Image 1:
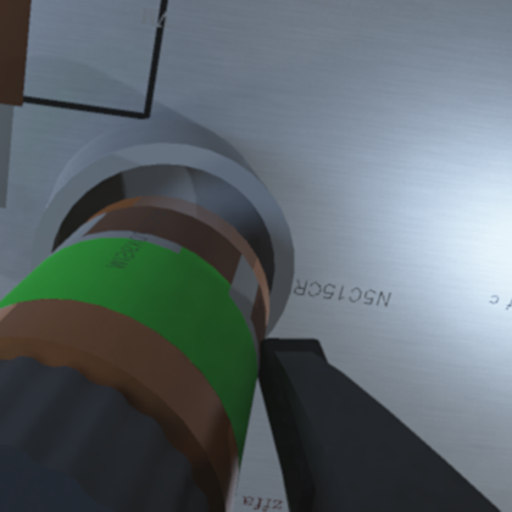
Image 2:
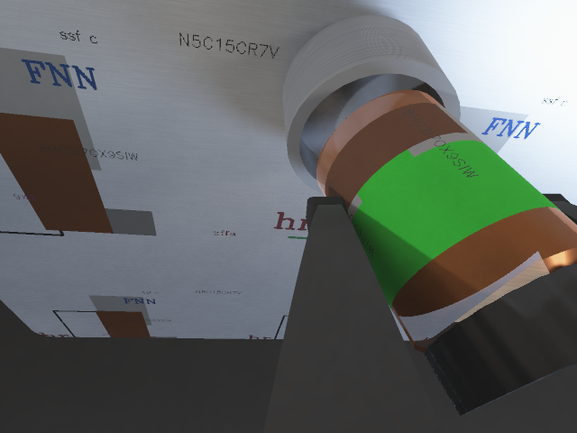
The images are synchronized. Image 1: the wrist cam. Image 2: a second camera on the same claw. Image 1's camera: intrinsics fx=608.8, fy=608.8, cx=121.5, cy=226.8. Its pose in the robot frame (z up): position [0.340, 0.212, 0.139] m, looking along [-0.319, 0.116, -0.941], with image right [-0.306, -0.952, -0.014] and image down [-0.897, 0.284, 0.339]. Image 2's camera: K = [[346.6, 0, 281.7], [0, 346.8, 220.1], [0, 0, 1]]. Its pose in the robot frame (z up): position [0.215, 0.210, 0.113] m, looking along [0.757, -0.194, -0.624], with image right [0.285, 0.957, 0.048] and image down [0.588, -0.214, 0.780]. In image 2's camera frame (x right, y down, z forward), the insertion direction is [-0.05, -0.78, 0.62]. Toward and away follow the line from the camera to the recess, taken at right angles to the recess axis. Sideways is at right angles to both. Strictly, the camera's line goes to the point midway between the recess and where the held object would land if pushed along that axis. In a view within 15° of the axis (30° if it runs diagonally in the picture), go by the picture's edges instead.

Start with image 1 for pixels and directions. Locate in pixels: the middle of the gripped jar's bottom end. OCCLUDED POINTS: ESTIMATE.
(163, 292)
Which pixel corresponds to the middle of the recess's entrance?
(161, 273)
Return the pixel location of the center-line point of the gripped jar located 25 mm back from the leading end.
(125, 361)
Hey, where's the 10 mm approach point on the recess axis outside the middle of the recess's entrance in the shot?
(164, 295)
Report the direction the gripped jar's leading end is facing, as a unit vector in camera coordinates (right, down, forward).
[0.30, -0.33, 0.89]
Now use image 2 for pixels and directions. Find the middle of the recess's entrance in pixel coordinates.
(371, 142)
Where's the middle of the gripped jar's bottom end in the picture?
(375, 149)
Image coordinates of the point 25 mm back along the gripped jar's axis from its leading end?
(423, 208)
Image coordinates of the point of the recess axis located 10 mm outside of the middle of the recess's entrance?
(378, 163)
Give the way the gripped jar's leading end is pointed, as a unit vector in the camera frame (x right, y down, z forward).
[-0.33, -0.73, 0.59]
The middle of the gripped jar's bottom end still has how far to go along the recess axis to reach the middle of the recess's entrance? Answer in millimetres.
5.4 mm
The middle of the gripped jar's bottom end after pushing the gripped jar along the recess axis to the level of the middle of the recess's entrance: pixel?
(371, 137)
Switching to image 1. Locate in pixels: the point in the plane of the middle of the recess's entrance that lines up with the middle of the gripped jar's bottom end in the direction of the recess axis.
(162, 280)
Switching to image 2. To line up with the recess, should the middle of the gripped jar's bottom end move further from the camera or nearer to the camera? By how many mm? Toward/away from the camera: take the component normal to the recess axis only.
1.5 mm further
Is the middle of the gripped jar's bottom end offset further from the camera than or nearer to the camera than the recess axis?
nearer
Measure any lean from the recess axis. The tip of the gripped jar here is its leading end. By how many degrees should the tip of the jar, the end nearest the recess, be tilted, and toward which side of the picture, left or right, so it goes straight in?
15.3° to the right
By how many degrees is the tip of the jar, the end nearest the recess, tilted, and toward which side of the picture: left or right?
15.3° to the left
